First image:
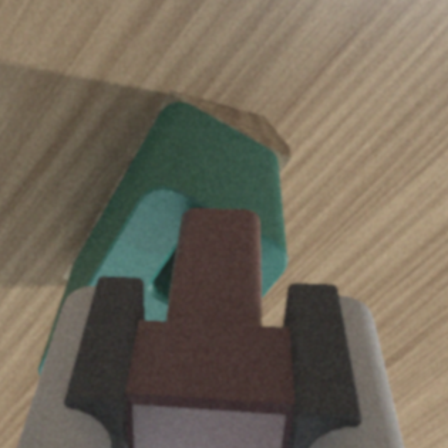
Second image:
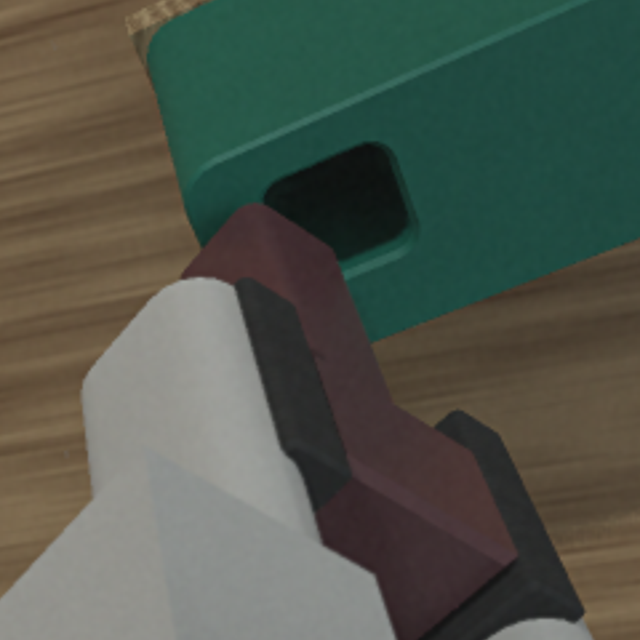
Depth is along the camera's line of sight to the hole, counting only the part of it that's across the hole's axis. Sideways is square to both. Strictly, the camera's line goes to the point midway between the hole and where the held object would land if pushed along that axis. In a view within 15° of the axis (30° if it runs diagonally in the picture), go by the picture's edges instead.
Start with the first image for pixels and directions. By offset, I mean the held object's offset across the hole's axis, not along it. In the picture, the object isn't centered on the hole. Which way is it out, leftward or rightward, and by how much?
Rightward, 4 mm
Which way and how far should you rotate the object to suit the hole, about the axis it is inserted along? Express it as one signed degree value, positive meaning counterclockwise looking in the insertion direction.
-30°
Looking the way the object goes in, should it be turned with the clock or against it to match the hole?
With it
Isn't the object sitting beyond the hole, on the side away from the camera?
No
